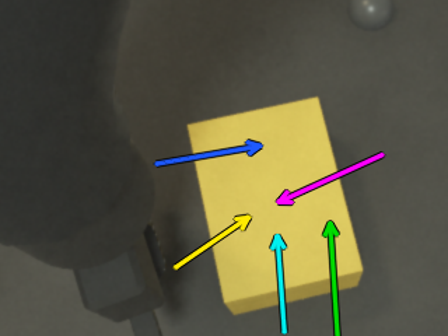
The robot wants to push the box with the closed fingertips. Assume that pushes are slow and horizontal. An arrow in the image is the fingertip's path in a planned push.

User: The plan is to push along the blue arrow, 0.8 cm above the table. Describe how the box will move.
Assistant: It slides, and turns clockwise by about 35° (seen from above).
